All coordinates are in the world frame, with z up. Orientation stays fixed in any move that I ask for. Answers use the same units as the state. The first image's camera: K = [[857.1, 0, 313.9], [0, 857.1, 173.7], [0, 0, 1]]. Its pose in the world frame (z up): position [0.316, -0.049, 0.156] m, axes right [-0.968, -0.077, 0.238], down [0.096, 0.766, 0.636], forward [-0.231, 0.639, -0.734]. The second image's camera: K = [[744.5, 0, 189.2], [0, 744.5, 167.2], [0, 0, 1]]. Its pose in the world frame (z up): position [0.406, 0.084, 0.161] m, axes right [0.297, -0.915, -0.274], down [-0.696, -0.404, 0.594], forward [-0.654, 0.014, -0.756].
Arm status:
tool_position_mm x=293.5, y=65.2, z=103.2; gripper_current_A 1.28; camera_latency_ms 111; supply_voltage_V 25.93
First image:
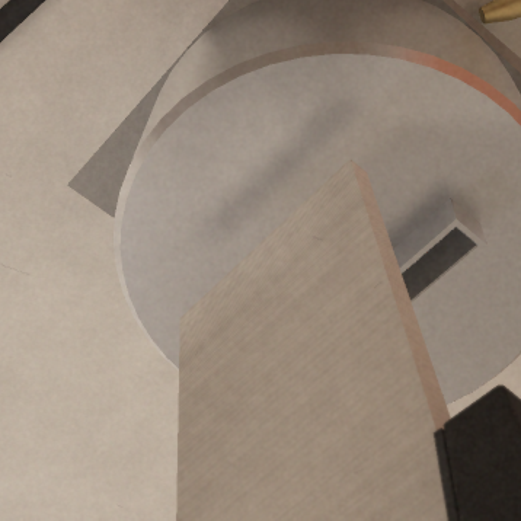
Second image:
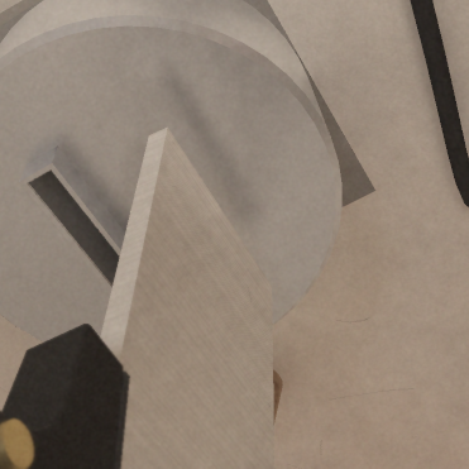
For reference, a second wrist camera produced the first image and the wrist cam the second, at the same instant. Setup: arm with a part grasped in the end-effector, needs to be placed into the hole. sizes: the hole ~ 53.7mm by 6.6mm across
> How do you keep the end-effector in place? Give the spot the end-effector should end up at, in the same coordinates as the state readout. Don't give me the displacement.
x=293.5, y=65.2, z=103.2
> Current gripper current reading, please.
1.28 A
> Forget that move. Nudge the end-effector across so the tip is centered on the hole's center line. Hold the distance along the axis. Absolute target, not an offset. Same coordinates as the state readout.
x=269.4, y=85.0, z=113.8
